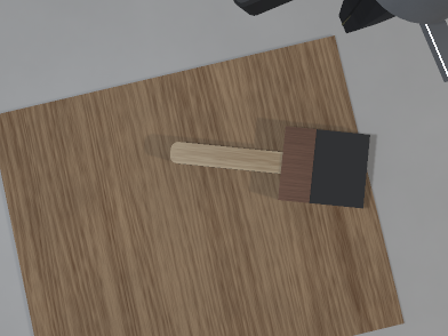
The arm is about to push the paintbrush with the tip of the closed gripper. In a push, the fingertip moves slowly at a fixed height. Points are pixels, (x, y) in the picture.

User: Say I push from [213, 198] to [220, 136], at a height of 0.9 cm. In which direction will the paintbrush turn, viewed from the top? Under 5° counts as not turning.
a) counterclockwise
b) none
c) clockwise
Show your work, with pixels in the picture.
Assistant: In the picture, it goes mostly up.
The center of mass is at [291, 164].
The push's line passes left of the center of mass.
Pushing up, left of the center of mass, turns it clockwise.
Answer: c
